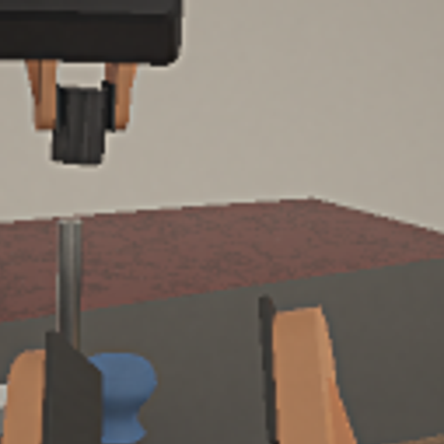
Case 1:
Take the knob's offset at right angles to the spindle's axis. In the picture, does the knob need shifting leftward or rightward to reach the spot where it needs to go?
It needs shifting leftward.
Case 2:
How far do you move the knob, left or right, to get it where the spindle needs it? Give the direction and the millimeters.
2 mm left
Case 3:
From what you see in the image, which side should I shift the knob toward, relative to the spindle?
The left
